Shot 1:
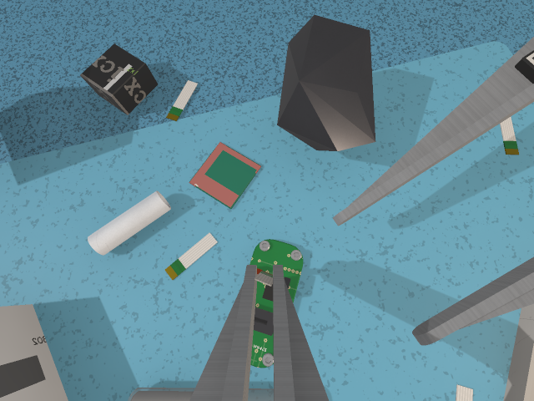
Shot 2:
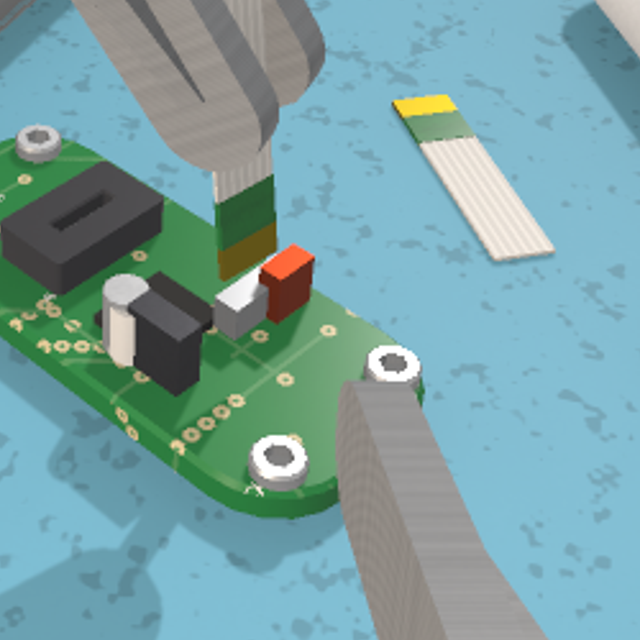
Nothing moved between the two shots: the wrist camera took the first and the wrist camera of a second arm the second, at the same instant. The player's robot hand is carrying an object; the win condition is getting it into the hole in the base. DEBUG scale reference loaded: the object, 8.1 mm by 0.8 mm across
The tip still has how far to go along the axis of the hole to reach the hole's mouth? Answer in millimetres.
6 mm
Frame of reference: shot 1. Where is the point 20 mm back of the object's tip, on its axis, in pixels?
(265, 278)
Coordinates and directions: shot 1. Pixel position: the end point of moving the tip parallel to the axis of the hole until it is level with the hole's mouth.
(269, 274)
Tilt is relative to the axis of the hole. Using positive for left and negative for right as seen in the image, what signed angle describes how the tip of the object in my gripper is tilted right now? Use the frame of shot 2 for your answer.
-6°
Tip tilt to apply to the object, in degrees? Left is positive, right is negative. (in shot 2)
+6°
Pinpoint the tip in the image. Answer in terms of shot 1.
(268, 273)
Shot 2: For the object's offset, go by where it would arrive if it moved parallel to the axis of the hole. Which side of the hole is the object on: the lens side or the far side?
the lens side
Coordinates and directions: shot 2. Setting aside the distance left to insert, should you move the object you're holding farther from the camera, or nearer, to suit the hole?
Farther
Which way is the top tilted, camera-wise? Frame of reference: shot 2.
Away from the camera.
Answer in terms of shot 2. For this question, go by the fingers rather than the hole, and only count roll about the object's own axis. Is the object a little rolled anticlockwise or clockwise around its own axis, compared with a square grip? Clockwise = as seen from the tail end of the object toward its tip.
Clockwise
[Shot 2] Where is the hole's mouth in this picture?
(82, 210)
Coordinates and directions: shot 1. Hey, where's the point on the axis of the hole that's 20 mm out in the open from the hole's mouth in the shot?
(256, 325)
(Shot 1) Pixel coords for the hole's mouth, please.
(258, 320)
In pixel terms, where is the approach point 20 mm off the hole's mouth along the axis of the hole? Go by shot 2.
(83, 73)
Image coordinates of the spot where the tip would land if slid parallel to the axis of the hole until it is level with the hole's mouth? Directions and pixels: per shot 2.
(245, 304)
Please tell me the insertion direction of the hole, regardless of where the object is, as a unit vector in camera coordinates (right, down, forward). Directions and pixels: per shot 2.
[0.01, 0.84, 0.54]
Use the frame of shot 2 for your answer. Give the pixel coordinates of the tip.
(248, 264)
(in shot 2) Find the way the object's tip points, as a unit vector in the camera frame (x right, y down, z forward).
[0.11, 0.89, 0.44]
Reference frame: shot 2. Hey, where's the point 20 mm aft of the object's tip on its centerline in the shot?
(239, 107)
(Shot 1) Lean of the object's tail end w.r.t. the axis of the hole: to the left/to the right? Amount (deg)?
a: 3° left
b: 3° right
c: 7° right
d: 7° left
a
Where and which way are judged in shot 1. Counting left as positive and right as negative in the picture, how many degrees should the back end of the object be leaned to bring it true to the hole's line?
-3°
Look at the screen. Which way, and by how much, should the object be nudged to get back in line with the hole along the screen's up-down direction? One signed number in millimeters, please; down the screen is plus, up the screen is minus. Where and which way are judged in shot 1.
+24 mm
